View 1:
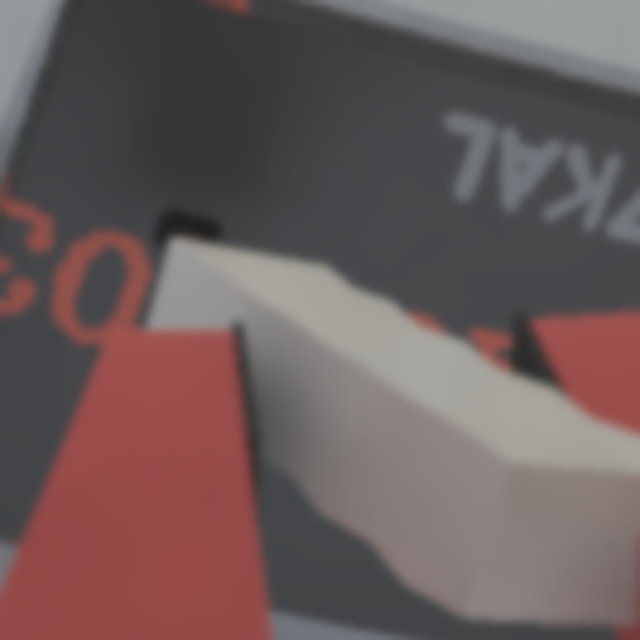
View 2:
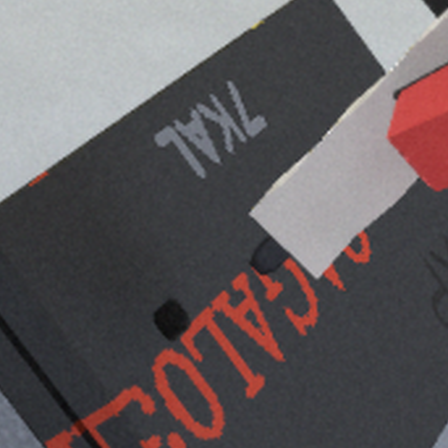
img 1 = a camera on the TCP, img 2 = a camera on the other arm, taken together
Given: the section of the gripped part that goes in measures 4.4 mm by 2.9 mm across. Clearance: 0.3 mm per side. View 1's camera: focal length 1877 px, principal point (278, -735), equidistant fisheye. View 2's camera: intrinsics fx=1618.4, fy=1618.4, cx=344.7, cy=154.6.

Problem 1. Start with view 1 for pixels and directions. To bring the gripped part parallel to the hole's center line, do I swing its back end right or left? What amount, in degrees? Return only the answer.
Left, 16 deg

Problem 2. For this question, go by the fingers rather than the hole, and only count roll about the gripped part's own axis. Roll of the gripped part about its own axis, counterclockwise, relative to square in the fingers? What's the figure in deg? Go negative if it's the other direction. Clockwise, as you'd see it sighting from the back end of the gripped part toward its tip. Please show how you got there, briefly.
Across its tip, its midline runs from (206, 303) to (213, 279)
Square in the fingers, that would run from (209, 303) to (209, 279)
So it's rolled about 15° clockwise
=> -15

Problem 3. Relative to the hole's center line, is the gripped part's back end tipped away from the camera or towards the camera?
Towards

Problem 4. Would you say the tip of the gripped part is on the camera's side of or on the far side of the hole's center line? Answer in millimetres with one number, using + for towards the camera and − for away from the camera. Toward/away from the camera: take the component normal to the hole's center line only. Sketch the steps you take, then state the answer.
View 1: tip at (209, 291), hole at (188, 234)
View 2: tip at (258, 265), hole at (172, 319)
Let g be the gap along the axis, d the offset away from view 1's camera, and s the offset to the right in view 1
s ≈ 0.8 mm
In view 1 it looks 4.4 mm out along the axis: 0.33 g + 0.94 d - 0.01 s = 4.4
In view 2 it looks 9.7 mm out along the axis: 0.79 g + 0.35 d + 0.51 s = 9.7
Solving: g = 11.5 mm, d = 0.7 mm
=> -0.7

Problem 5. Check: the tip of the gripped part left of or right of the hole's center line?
Right

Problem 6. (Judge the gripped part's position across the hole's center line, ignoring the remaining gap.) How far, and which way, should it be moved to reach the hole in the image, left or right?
0.8 mm left
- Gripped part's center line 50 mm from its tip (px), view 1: (547, 521)
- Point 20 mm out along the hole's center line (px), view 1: (203, 327)
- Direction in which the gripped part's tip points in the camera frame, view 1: [-0.35, 0.27, 0.90]
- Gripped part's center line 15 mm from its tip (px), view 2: (364, 160)
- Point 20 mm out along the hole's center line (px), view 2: (317, 227)
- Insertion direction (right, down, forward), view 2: [-0.72, 0.48, 0.50]
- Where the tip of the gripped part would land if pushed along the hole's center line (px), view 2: (178, 316)
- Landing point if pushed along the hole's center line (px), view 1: (200, 241)

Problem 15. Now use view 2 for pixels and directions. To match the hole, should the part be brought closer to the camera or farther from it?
Closer

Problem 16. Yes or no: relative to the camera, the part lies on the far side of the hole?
Yes

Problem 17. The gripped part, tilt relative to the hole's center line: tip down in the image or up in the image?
Down

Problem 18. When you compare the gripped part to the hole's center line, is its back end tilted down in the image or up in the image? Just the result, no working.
Up
